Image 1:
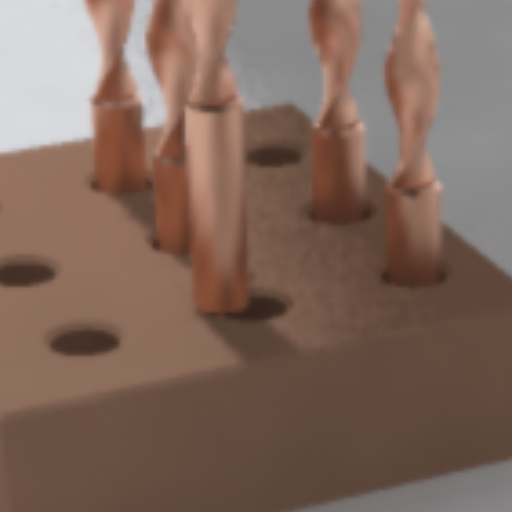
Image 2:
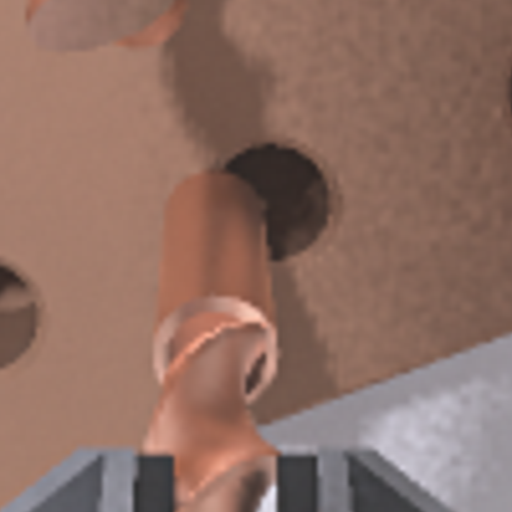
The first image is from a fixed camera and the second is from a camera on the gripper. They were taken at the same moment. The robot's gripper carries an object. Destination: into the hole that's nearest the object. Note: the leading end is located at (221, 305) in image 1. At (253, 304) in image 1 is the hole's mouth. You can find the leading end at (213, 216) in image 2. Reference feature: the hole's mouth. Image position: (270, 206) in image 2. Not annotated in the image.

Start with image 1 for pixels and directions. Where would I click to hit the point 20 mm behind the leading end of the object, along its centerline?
(217, 191)
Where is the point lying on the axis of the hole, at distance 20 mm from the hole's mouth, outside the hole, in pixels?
(248, 188)
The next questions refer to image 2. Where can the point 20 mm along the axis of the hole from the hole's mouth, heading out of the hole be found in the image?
(276, 269)
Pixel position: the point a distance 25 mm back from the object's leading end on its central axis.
(214, 308)
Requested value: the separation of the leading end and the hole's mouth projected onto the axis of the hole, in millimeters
0.3
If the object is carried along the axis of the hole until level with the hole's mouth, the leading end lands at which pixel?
(213, 215)
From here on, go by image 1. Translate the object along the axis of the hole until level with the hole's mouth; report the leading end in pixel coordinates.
(221, 307)
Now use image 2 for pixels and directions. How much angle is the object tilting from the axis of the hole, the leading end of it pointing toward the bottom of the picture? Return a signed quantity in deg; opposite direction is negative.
-2
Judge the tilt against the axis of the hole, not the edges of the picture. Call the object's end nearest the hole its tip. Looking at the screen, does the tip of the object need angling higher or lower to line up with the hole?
Lower
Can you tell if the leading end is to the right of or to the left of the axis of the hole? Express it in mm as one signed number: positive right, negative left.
-5.2
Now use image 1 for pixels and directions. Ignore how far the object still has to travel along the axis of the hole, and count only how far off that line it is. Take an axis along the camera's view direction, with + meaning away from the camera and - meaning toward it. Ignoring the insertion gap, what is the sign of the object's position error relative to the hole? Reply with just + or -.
-
